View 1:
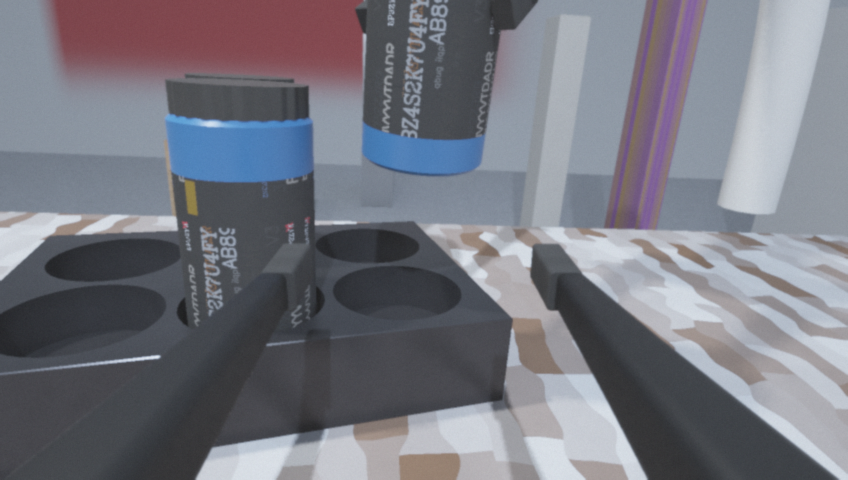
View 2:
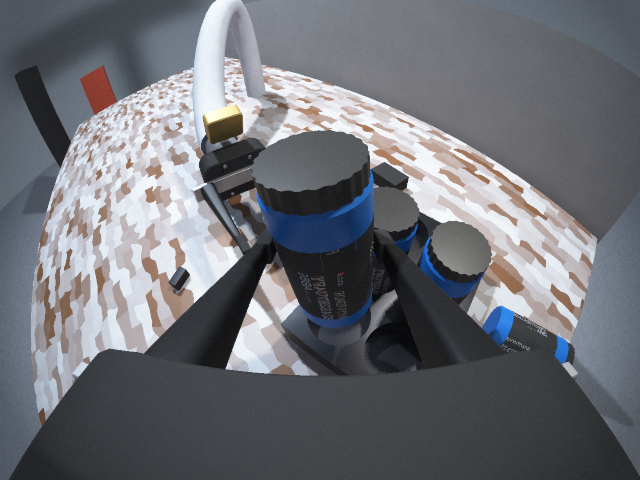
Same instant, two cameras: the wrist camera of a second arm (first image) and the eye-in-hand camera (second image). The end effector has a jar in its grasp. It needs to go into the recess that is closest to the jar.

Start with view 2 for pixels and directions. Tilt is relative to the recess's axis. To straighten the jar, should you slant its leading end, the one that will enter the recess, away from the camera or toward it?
away
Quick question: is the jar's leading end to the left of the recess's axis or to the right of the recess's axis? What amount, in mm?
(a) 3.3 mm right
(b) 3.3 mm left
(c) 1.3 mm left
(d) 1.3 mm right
b
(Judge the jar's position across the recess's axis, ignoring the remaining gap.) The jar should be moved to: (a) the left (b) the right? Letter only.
b
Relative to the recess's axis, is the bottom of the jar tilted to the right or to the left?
Right
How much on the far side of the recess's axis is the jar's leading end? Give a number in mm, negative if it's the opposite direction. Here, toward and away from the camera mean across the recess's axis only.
-9.6
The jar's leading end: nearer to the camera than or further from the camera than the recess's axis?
Nearer
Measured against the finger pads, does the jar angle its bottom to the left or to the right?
Right
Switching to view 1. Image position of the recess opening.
(397, 289)
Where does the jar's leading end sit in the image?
(421, 158)
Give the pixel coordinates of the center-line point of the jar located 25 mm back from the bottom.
(426, 103)
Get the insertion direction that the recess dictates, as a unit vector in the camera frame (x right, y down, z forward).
[-0.06, 0.94, 0.34]
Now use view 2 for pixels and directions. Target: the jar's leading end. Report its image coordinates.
(335, 295)
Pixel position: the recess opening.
(339, 315)
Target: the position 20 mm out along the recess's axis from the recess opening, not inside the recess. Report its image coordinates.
(339, 307)
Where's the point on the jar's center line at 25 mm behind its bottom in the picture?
(332, 277)
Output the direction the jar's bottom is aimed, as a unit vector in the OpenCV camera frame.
[0.13, 0.69, 0.71]
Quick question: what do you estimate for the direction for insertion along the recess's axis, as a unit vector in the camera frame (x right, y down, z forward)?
[0.04, 0.64, 0.77]
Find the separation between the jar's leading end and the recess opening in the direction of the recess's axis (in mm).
64.6
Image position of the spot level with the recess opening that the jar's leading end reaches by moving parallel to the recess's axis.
(335, 324)
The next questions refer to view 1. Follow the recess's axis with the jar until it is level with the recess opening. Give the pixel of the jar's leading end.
(414, 285)
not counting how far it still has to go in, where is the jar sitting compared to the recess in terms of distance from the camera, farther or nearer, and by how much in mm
farther, 5.9 mm
